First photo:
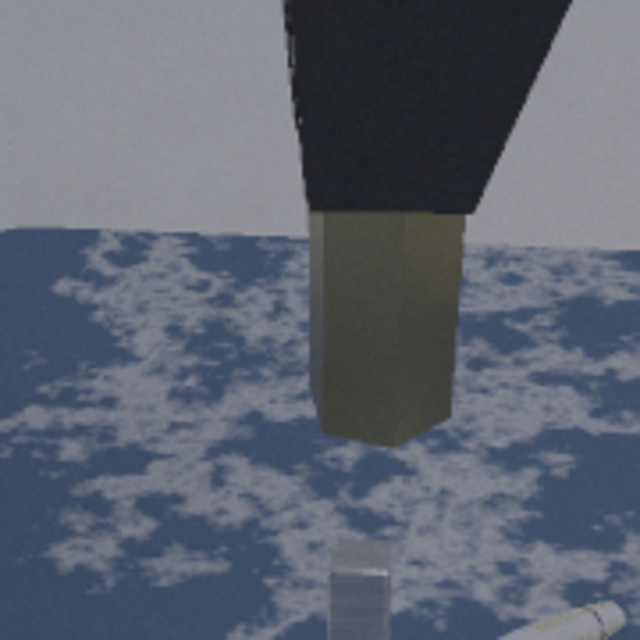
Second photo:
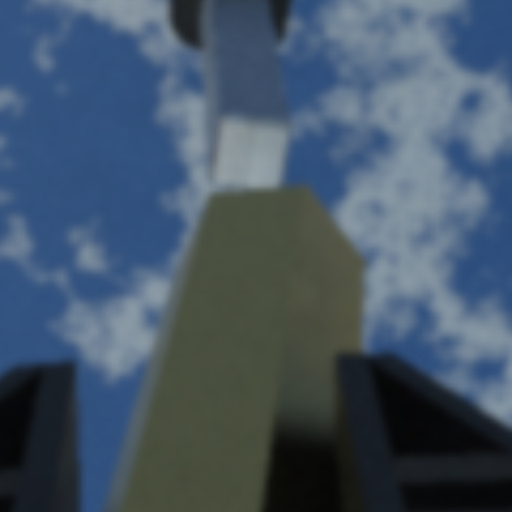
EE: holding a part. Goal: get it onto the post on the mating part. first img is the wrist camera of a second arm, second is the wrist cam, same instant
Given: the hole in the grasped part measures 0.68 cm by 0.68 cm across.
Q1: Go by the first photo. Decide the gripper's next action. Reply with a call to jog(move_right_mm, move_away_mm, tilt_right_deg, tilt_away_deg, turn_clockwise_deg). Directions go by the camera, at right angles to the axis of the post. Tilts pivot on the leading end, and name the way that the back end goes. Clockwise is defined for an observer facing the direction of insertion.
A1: jog(-1.3, -0.8, 0, 8, -13)
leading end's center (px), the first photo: (379, 406)
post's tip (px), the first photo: (361, 553)
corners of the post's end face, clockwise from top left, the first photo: (338, 538), (389, 541), (385, 569), (332, 566)
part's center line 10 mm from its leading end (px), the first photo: (382, 316)
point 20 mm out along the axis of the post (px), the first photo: (366, 377)
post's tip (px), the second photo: (250, 156)
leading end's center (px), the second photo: (269, 266)
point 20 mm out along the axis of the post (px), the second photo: (263, 272)
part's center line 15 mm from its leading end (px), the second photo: (250, 375)
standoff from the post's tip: 17 mm
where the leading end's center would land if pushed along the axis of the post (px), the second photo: (258, 171)
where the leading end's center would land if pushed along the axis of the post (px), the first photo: (373, 549)

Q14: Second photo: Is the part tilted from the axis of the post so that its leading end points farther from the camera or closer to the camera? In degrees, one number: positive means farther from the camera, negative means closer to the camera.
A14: 1.8

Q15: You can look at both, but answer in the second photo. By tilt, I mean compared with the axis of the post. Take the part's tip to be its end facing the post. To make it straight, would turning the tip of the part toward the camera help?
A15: Yes
